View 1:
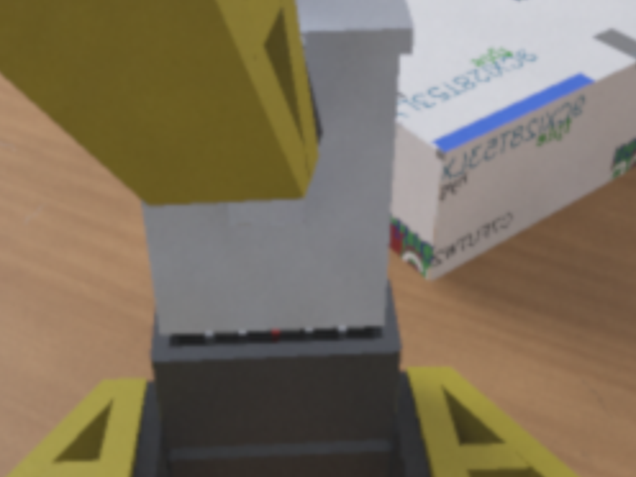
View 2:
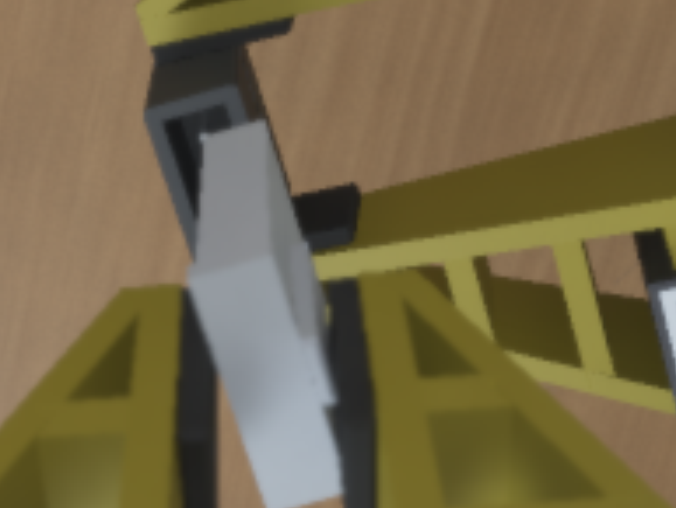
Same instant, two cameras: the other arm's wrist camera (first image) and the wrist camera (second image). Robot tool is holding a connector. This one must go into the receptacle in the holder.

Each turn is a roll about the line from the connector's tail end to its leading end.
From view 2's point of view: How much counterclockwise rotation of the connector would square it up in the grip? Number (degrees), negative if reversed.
-14
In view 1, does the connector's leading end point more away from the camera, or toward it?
Away
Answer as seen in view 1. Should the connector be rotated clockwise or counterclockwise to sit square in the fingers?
Clockwise
